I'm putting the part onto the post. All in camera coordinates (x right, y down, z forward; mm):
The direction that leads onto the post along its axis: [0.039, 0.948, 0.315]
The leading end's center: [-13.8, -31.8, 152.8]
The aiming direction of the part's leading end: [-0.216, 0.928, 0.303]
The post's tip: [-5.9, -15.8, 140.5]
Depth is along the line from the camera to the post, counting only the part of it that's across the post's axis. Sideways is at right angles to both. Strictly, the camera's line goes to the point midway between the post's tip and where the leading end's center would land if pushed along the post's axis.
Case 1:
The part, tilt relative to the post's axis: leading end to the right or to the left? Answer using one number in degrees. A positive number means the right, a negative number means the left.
-15
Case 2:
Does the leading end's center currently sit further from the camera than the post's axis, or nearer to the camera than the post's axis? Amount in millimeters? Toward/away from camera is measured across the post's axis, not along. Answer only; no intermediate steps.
further, 17.2 mm
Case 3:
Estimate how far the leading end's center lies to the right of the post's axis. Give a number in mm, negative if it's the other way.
-6.2
